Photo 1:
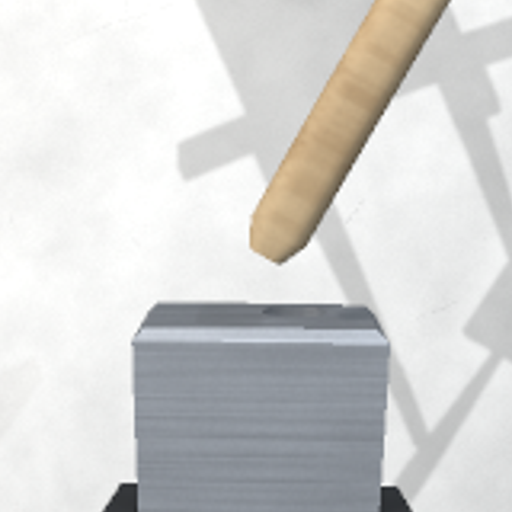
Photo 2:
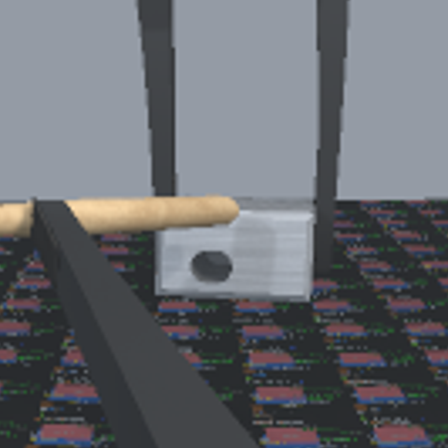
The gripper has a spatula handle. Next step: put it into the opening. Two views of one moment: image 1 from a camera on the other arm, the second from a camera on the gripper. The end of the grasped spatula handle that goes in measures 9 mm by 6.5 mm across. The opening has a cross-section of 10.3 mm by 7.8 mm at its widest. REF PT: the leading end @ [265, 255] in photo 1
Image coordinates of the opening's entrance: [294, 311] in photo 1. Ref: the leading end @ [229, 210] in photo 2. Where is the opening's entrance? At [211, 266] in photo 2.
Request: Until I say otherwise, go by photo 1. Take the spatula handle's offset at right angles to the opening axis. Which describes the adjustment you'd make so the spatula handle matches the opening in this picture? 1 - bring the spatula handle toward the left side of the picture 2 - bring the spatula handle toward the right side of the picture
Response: 2

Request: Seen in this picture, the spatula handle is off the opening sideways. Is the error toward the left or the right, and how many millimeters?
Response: Toward the left, 4.6 mm

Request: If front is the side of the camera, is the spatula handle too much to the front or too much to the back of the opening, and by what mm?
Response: Too much to the front, 14.7 mm.

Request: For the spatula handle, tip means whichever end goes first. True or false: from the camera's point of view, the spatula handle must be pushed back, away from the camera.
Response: True

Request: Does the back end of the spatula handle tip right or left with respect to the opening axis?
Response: Right
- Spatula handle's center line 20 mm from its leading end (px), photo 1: [334, 135]
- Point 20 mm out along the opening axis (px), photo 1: [297, 189]
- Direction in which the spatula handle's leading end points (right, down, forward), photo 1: [-0.48, 0.81, 0.34]
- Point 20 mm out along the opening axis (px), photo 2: [201, 278]
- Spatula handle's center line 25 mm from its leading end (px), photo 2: [164, 213]
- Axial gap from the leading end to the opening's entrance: 11.5 mm
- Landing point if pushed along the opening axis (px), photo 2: [233, 206]
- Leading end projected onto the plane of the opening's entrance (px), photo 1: [264, 332]

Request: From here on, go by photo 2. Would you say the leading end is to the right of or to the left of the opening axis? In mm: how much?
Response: 5.0 mm right

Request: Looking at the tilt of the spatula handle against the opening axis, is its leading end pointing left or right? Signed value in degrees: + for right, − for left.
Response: 28

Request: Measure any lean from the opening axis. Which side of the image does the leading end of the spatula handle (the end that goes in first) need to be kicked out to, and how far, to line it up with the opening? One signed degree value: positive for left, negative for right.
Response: 28°
